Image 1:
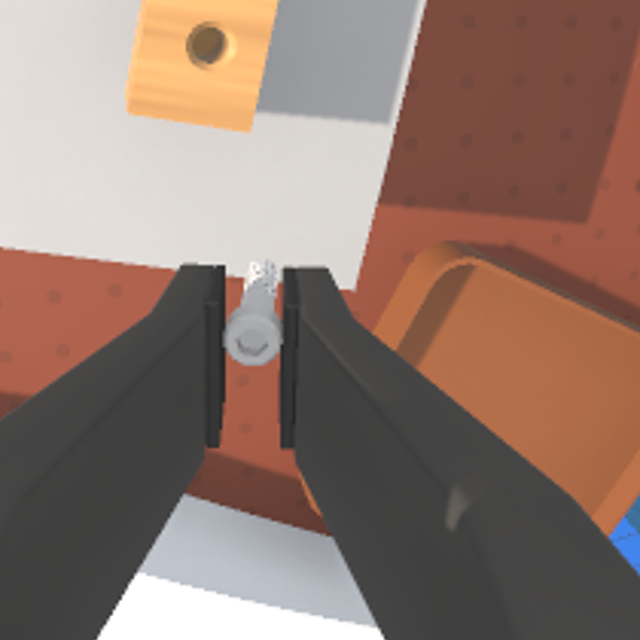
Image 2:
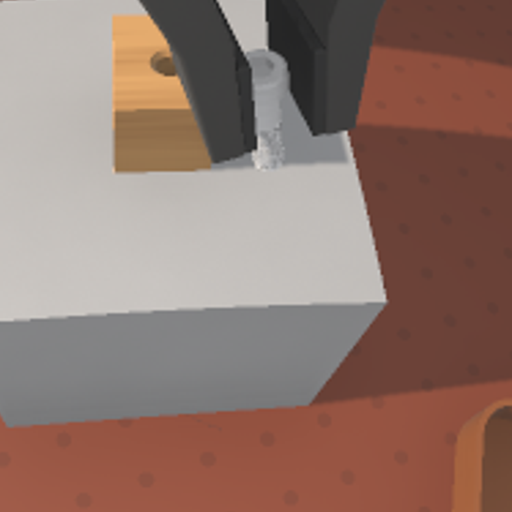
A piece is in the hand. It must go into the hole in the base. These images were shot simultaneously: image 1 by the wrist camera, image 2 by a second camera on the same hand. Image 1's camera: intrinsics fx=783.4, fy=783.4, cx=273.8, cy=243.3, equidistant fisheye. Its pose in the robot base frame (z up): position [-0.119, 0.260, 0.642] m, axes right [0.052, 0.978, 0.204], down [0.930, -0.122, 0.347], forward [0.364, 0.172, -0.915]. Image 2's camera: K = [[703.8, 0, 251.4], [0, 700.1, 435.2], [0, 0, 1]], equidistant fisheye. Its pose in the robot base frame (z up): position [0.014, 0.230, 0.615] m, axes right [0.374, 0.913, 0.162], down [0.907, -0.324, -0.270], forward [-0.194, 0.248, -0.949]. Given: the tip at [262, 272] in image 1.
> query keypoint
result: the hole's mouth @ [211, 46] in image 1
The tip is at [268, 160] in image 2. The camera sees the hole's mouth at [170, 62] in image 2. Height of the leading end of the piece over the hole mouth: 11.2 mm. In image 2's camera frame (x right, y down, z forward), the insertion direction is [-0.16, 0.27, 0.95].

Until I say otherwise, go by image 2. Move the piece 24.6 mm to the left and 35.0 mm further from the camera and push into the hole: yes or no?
No. Tilt the piece's back end 13° to the right and 6° further from the camera, pivoting on its tip. Then make that move, and guide it straight in.
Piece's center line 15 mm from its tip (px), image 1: [257, 305]
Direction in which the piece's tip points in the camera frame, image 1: [0.04, -0.36, 0.93]
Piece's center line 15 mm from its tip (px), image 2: [264, 115]
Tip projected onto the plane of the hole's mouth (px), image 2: [258, 192]
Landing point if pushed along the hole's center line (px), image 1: [252, 251]

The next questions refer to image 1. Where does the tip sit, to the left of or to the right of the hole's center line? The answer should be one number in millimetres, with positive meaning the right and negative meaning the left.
7.5
